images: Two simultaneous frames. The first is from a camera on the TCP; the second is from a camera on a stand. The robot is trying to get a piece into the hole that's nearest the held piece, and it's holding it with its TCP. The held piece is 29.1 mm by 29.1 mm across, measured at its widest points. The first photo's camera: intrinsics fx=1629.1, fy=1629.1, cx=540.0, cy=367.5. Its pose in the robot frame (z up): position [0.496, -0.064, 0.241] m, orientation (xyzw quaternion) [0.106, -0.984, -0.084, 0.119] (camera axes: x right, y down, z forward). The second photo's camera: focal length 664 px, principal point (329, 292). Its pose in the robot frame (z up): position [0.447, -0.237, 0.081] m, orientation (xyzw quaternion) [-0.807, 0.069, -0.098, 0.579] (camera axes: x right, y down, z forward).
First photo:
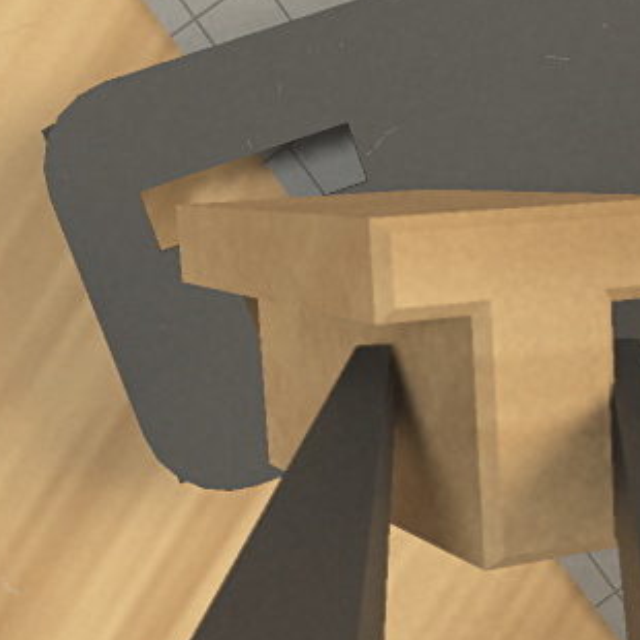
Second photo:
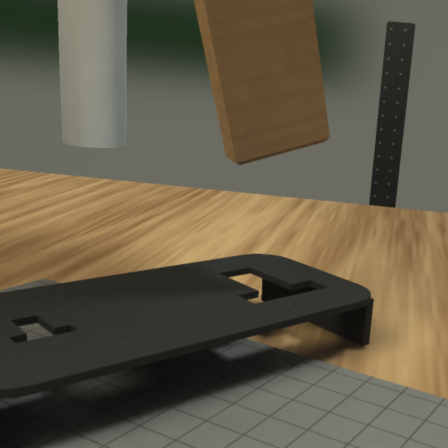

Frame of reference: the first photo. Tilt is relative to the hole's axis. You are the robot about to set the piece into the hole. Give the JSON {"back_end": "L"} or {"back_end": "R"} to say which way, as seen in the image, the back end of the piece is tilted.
{"back_end": "R"}
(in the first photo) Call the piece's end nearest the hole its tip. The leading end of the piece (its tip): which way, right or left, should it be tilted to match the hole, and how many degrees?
Right, 15°
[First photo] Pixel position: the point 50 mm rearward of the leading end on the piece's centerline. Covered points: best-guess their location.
(511, 376)
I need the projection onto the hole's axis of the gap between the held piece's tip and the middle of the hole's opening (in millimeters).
42.4 mm
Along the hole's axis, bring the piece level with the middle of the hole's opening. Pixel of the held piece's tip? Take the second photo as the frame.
(258, 280)
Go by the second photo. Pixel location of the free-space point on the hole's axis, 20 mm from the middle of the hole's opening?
(265, 219)
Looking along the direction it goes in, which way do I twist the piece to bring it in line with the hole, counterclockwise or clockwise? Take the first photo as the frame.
Twist it 16° counterclockwise.
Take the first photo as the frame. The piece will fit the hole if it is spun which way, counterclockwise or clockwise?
counterclockwise
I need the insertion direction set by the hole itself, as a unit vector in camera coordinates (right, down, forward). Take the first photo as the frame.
[-0.22, -0.19, 0.96]
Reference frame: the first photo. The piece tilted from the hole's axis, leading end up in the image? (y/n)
no
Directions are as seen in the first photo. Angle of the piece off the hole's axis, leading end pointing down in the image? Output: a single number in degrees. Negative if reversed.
4
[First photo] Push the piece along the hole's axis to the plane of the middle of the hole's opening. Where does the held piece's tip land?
(286, 275)
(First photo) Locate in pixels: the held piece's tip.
(311, 326)
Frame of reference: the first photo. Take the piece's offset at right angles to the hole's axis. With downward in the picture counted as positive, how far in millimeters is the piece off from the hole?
+2.2 mm
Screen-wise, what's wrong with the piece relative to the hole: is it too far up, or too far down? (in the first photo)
It's too far down on the screen.
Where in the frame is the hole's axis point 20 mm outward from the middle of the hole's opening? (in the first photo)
(291, 279)
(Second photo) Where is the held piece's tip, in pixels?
(265, 144)
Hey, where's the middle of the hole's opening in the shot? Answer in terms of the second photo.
(262, 282)
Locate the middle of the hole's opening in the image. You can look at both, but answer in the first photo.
(281, 259)
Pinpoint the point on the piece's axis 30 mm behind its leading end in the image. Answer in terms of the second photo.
(246, 38)
